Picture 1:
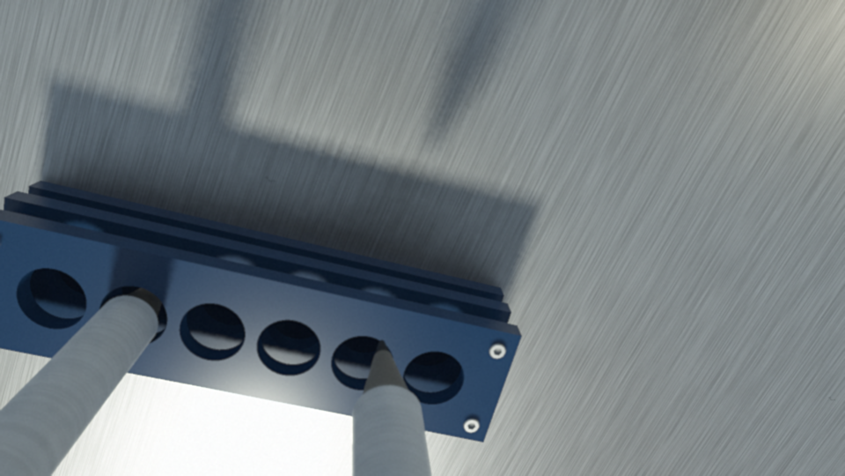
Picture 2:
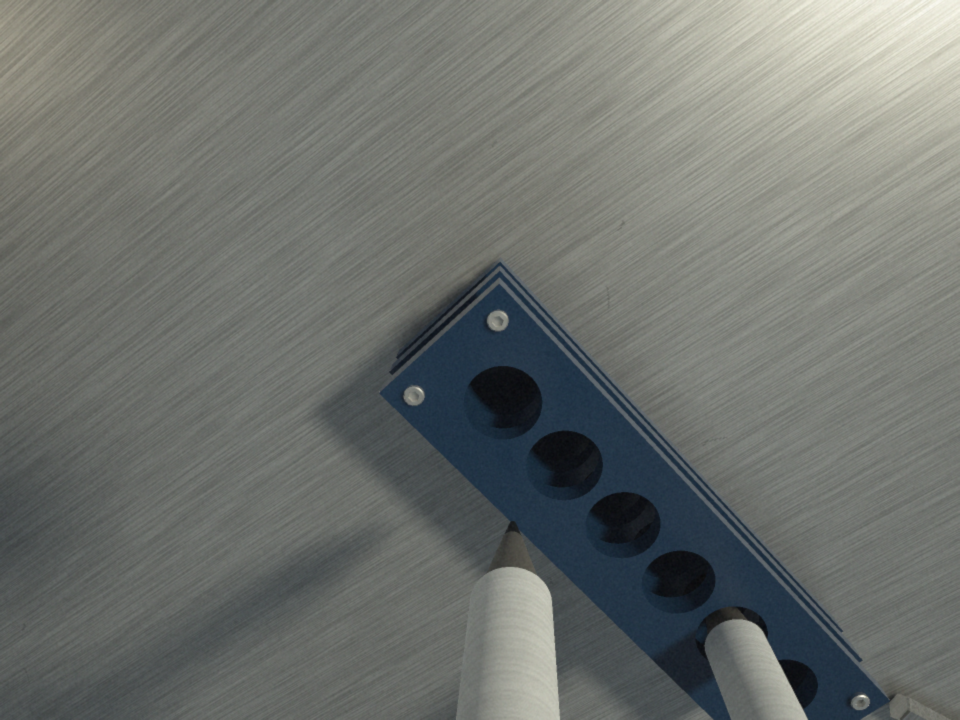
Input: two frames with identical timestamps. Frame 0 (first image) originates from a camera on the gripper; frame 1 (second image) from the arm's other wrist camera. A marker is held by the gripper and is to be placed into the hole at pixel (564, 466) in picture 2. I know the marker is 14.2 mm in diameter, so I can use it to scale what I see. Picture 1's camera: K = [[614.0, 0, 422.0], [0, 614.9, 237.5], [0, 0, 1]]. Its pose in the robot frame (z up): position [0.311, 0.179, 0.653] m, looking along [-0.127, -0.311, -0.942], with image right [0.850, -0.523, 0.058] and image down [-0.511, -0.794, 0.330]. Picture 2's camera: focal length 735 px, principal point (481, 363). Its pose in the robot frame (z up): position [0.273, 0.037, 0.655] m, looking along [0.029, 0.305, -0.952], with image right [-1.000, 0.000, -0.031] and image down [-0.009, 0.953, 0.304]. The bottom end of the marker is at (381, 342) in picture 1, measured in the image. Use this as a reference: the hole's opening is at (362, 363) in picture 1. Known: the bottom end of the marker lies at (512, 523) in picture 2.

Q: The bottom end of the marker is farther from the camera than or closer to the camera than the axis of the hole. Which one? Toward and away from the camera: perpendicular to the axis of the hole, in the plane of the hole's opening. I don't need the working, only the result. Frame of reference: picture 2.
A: farther

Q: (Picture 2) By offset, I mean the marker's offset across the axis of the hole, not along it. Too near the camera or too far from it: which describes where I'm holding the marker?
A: Too far from it.

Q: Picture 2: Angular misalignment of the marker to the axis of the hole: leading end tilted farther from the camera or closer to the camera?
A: farther

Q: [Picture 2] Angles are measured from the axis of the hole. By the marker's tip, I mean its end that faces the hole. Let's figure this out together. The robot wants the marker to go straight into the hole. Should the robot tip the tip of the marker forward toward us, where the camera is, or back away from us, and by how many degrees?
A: Forward toward us, 2 degrees.

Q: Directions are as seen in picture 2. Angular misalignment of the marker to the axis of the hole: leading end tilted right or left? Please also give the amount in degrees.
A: right, 1 degree

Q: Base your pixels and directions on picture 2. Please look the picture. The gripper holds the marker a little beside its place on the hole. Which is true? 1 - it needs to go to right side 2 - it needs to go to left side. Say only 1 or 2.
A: 1

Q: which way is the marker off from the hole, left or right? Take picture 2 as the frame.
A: left
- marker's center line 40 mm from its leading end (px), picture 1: (389, 451)
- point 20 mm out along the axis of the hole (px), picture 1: (359, 406)
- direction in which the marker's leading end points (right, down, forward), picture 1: [-0.10, -0.35, 0.93]
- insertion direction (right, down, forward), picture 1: [-0.06, -0.33, 0.94]
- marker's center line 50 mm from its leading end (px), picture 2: (508, 686)
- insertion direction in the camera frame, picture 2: [0.03, -0.30, 0.95]
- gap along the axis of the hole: 11.7 mm
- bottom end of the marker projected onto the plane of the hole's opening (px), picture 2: (512, 497)
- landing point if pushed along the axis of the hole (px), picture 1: (382, 320)

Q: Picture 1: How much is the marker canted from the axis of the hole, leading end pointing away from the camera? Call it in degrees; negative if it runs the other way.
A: -1
